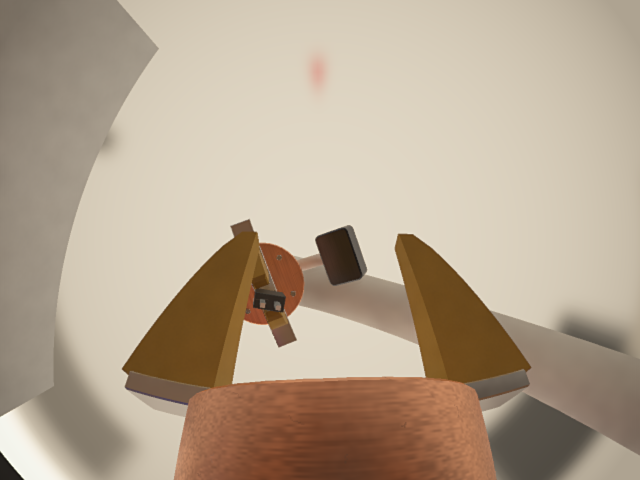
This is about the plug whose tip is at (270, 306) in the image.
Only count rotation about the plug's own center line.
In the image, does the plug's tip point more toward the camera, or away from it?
toward
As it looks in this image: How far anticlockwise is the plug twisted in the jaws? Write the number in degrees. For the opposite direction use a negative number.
-31
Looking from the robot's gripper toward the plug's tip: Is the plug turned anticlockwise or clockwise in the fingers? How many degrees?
anticlockwise, 31°
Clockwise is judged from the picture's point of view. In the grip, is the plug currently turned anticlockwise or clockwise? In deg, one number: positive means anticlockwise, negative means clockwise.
-31
